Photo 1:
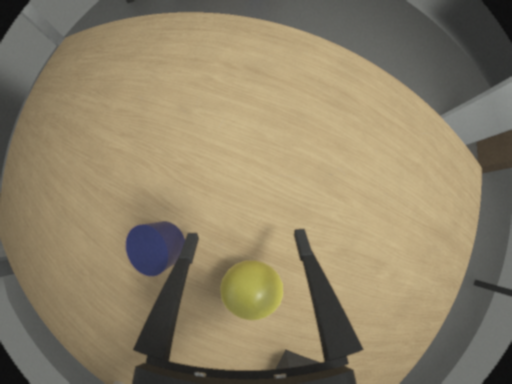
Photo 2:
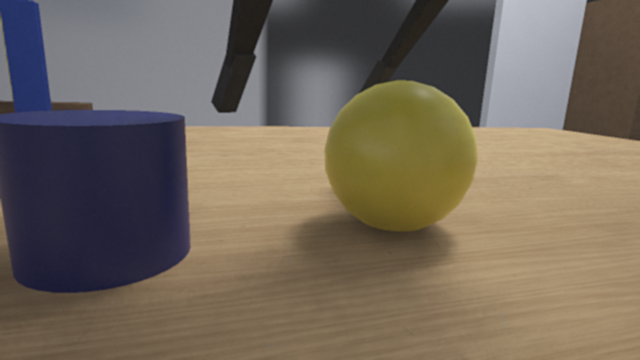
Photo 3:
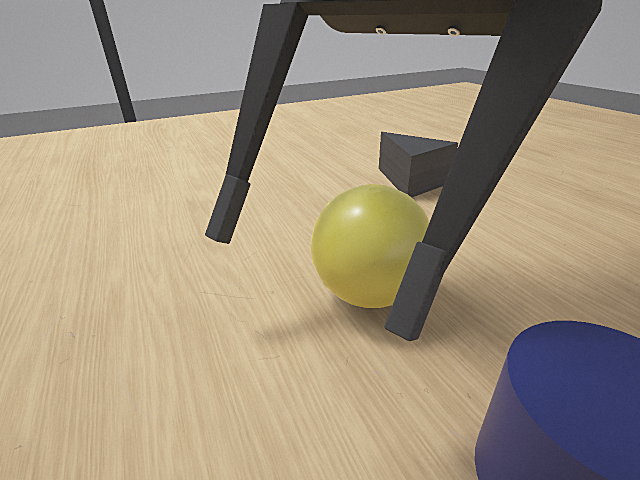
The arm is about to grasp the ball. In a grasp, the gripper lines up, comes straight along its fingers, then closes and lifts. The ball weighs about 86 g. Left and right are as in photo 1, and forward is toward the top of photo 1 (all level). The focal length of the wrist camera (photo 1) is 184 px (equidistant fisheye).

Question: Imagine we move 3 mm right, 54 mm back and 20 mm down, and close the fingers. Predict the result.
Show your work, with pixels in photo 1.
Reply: Open fingertips: (209, 281) and (291, 279)
Their height above the table: 30 mm
Way in: clear.
The fingers overlap it by 39 mm from their tips.
Width at the pads: 64 mm
Once gripped, the pads press on it head-on.
Weight: about 86 g
Center of mass: (251, 290)
The pads can hold that.
Answer: It's held firmly, and lifts cleanly.

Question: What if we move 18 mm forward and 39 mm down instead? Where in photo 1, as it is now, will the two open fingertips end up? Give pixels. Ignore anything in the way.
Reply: (208, 213) and (286, 210)
